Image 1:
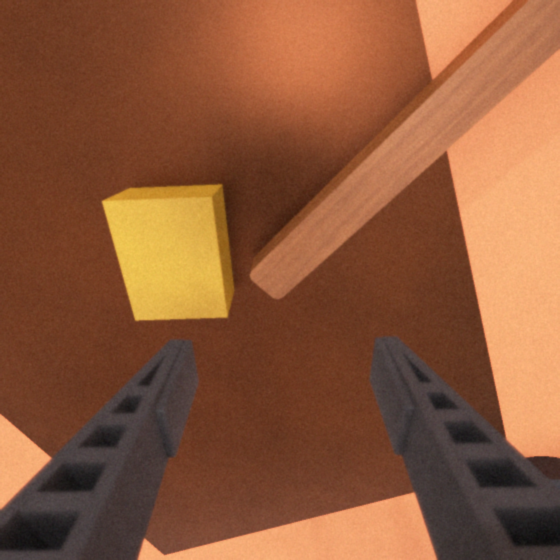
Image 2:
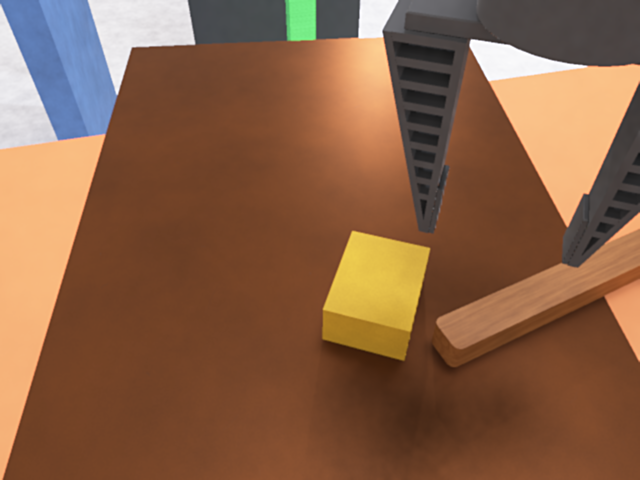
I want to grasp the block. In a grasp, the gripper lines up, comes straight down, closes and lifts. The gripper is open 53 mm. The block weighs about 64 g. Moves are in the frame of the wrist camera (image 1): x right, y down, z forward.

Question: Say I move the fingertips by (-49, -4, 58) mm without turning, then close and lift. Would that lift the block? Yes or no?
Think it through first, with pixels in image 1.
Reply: Open fingertips: (125, 322) and (235, 320)
Their height above the table: 30 mm
Way in: clear.
Between the pads: nothing. They close 2 mm short of it.
Answer: No
